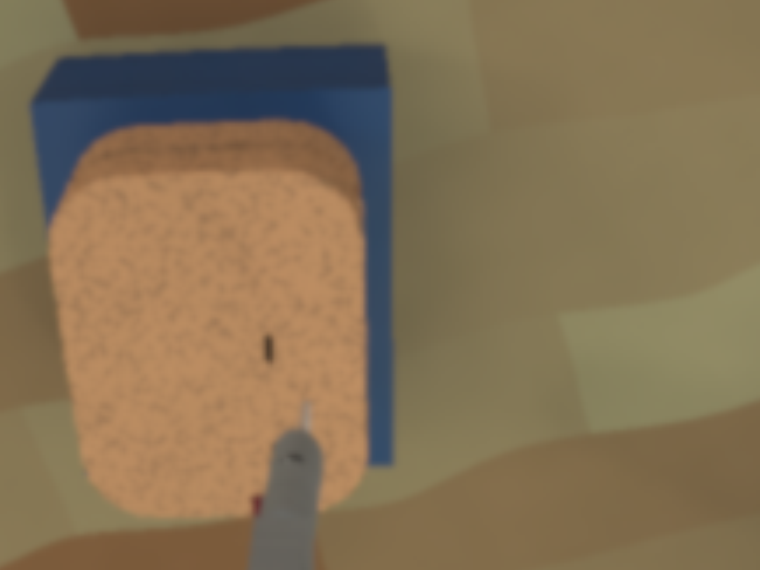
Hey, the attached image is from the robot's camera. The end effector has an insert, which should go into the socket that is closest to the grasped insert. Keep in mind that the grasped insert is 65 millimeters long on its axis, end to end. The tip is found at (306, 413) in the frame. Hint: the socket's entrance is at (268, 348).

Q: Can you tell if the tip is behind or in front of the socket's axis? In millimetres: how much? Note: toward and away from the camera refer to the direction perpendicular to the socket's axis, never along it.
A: Behind, 2.9 mm

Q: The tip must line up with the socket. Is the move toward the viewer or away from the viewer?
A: Toward

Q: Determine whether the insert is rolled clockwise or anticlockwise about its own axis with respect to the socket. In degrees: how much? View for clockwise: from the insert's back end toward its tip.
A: Can't tell exactly from this view: probably between 12° clockwise and 16° anticlockwise. A closer look or another angle would help.

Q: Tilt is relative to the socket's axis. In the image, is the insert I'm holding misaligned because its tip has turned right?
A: Yes

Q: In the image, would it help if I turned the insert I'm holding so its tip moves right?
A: No

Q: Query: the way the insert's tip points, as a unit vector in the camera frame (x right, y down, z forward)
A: [0.02, -0.54, 0.84]

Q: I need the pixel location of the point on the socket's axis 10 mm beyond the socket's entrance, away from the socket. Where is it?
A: (265, 386)

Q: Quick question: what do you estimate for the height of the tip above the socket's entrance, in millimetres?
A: 11.9 mm

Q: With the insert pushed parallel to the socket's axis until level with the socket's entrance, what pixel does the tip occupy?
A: (307, 367)

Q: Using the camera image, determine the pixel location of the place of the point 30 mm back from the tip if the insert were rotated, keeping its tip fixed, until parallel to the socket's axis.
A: (303, 554)
